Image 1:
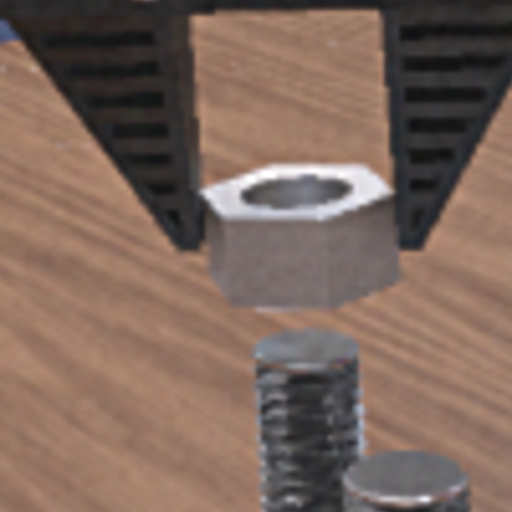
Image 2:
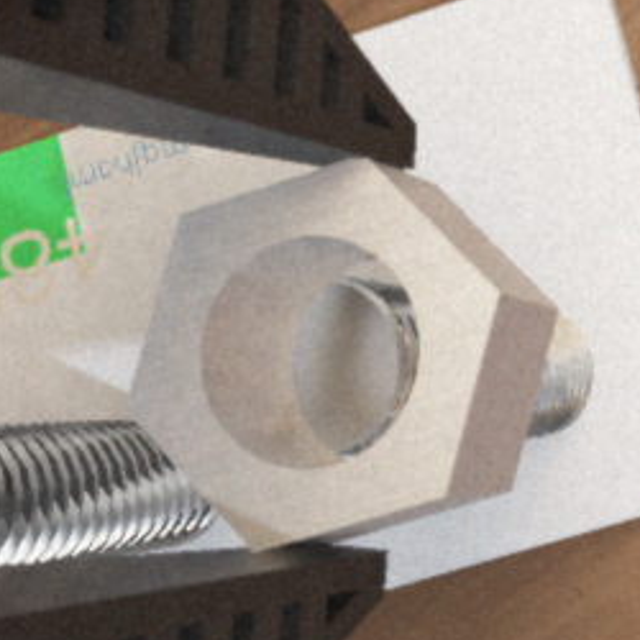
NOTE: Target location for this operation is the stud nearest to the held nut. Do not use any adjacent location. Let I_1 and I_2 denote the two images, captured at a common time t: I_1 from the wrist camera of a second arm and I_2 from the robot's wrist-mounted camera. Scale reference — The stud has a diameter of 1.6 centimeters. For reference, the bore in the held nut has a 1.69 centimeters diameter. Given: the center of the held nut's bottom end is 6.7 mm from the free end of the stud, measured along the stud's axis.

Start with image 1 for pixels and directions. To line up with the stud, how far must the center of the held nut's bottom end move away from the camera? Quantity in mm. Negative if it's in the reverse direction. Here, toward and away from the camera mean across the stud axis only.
-9.5

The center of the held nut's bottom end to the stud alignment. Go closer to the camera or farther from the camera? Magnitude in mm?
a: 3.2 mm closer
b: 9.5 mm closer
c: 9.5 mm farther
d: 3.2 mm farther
b

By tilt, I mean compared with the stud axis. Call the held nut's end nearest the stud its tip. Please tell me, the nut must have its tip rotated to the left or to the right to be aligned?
To the left.

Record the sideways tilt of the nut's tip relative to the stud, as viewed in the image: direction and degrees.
Right, 2°
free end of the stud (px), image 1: (306, 346)
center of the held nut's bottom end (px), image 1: (304, 280)
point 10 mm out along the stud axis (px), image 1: (302, 279)
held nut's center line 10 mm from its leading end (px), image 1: (298, 215)
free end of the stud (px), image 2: (318, 365)
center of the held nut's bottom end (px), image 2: (389, 361)
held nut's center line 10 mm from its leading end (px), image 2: (332, 354)
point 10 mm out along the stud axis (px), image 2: (259, 362)
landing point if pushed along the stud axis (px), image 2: (423, 363)
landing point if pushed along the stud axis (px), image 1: (306, 323)

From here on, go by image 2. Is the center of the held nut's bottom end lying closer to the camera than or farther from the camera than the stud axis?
closer
